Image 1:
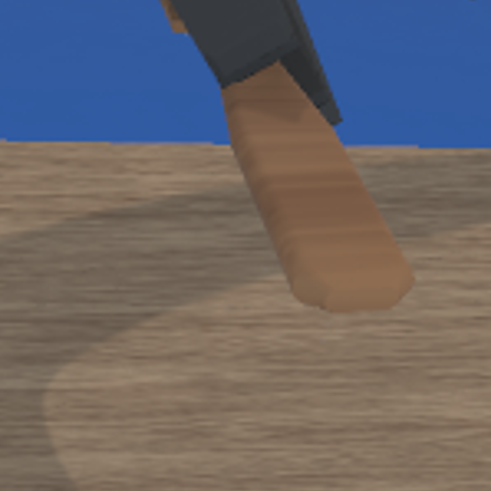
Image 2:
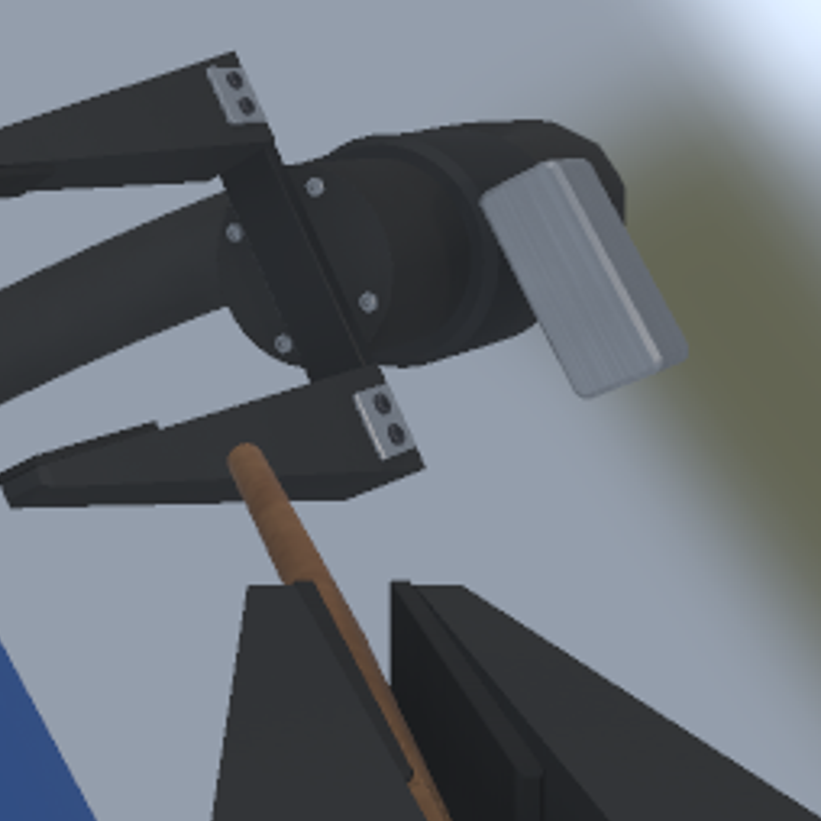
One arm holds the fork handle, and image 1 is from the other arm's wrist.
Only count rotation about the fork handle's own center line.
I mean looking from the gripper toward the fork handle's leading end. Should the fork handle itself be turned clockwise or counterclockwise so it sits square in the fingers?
Clockwise
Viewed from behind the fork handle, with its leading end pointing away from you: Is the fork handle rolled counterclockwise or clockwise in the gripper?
Counterclockwise
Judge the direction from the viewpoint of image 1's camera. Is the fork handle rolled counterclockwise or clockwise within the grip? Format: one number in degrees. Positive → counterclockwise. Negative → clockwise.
-29
